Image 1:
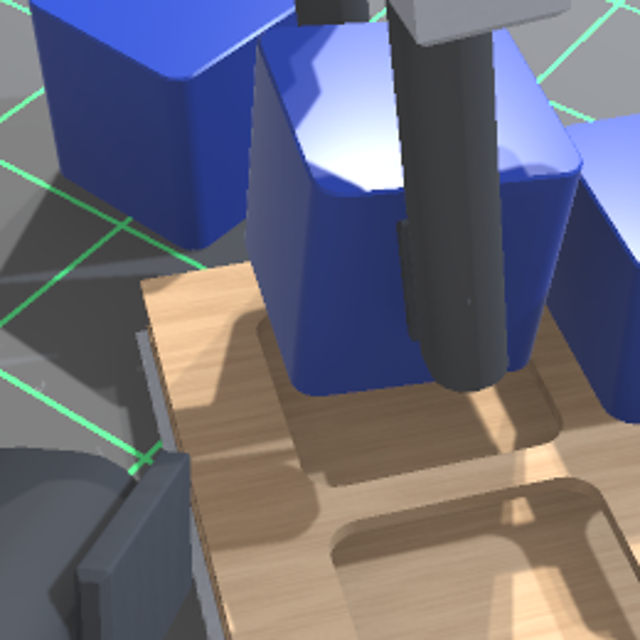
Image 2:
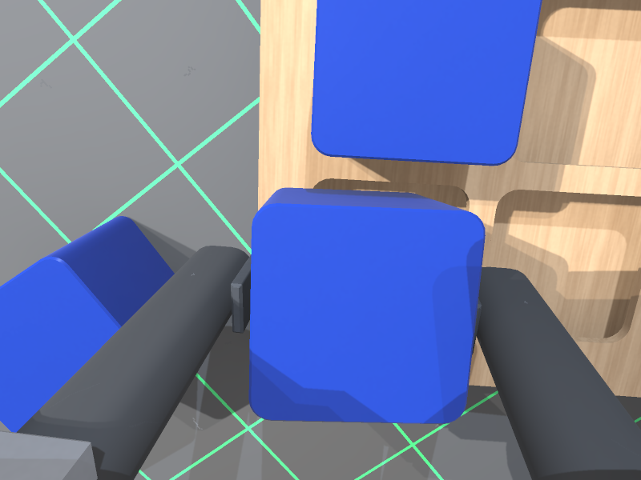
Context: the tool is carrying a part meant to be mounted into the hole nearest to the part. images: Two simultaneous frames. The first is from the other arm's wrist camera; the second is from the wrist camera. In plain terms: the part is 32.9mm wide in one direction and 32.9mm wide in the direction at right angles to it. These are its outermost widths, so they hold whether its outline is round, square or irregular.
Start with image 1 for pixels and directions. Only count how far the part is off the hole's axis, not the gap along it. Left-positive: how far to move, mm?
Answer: -2.9 mm
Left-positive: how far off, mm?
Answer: 2.9 mm
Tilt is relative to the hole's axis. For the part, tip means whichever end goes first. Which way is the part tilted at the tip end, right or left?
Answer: Left
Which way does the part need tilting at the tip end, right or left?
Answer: Right
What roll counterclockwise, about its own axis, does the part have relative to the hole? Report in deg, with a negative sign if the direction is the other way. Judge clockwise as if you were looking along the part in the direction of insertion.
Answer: 0.5
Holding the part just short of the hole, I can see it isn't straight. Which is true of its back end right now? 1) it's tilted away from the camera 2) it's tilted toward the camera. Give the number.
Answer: 2
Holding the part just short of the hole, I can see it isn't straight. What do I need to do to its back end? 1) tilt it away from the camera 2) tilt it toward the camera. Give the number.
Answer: 1
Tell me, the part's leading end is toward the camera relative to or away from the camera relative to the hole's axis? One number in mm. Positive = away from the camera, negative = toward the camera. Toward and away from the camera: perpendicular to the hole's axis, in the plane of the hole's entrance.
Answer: 8.5
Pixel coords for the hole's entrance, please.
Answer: (405, 374)
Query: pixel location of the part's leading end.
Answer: (384, 299)
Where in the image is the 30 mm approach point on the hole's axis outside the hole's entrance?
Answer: (408, 192)
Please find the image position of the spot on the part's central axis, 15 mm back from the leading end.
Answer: (397, 214)
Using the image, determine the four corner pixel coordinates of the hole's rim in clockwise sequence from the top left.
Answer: (250, 314), (486, 272), (573, 438), (309, 493)
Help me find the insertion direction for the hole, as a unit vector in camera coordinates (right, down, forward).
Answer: [-0.01, 0.70, 0.71]
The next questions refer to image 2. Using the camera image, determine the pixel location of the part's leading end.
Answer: (344, 265)
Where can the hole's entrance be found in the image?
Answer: (383, 258)
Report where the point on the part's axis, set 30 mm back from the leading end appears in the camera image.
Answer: (361, 313)
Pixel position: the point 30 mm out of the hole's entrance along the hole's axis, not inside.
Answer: (400, 315)
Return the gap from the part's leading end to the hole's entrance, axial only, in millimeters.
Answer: 5.9 mm
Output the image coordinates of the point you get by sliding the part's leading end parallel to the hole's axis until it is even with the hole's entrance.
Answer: (344, 257)
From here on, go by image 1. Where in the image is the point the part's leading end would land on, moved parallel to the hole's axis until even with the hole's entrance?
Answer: (384, 331)
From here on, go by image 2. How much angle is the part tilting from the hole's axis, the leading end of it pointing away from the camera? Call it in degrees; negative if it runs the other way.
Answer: 4.5
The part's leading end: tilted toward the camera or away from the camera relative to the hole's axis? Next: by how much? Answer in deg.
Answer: Away, 4.5 degrees
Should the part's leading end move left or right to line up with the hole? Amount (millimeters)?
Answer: Right, 8.9 mm
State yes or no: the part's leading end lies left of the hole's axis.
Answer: Yes
